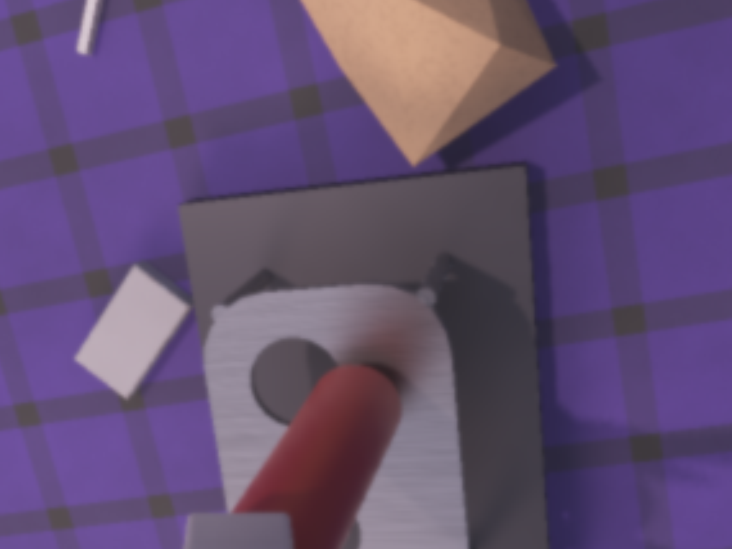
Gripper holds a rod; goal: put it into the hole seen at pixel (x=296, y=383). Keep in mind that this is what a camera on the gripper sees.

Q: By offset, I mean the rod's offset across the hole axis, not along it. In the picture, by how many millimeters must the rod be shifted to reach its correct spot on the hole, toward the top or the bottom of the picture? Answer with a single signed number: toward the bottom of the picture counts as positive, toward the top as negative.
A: -2 mm
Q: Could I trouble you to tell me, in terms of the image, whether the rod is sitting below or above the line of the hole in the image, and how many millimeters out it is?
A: Below, 2 mm
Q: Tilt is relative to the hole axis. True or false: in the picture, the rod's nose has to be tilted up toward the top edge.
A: False
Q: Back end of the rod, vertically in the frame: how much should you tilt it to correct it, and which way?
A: 5°, up
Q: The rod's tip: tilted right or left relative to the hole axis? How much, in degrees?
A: 3 degrees right
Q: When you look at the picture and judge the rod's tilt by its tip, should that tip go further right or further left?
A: The tip should go further left.
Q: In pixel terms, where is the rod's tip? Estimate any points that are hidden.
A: (358, 404)
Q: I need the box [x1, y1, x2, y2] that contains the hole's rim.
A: [250, 337, 342, 427]
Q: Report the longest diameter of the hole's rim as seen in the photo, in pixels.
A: 95
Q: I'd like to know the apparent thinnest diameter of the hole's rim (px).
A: 88
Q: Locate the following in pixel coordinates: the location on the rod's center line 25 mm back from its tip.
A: (333, 448)
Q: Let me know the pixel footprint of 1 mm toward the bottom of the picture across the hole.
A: 3.7
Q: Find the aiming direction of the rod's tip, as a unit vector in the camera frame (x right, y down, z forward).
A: [0.30, -0.42, 0.86]
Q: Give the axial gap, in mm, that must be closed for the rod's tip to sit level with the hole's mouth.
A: 5 mm
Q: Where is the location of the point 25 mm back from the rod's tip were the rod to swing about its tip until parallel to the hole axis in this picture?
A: (339, 440)
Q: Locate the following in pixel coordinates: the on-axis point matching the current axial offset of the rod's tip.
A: (291, 390)
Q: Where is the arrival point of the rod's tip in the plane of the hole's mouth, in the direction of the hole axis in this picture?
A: (362, 397)
